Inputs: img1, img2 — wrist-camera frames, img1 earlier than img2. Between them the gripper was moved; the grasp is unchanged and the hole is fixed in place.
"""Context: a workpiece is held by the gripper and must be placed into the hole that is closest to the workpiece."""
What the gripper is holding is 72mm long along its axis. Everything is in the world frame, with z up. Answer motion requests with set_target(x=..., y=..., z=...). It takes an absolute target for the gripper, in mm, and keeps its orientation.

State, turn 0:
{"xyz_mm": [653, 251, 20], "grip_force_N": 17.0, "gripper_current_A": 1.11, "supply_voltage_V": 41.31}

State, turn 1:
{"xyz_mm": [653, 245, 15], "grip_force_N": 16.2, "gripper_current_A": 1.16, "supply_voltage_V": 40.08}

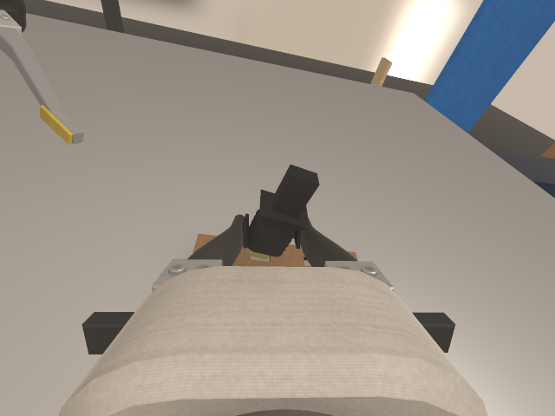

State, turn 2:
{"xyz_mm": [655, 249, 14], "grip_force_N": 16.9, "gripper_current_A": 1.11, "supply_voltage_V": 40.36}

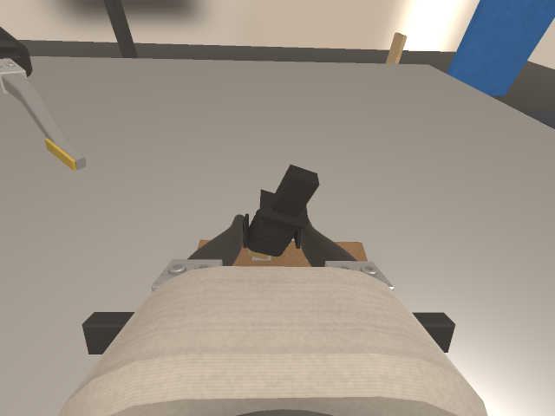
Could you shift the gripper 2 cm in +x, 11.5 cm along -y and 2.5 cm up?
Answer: set_target(x=675, y=134, z=39)
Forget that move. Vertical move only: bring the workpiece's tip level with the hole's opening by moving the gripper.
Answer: set_target(x=655, y=249, z=11)
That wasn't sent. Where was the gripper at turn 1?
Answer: [653, 245, 15]
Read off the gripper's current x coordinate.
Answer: 655 mm
